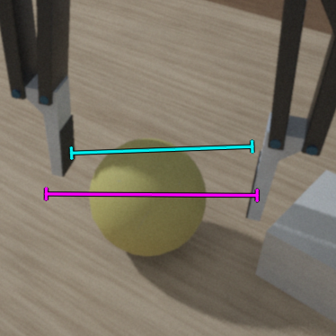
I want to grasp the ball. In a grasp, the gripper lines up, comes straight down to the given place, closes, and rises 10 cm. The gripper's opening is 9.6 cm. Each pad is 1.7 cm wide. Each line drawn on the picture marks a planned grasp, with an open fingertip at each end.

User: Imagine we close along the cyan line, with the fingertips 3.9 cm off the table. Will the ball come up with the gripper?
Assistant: No.
